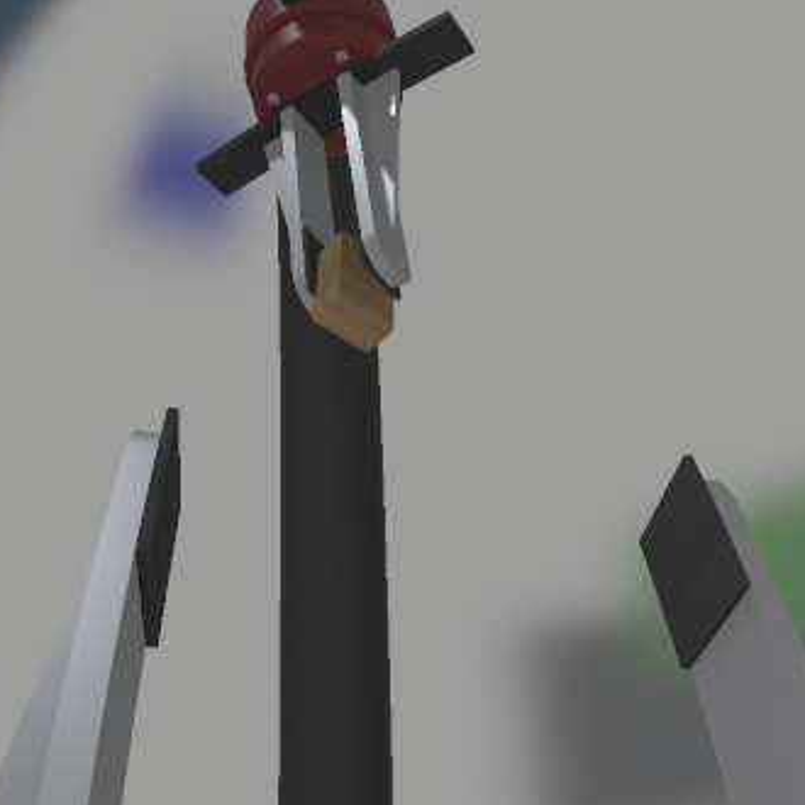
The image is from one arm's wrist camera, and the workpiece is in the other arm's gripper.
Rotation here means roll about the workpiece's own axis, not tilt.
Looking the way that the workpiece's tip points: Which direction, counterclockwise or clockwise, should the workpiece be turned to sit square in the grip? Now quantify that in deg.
Counterclockwise, 18 deg
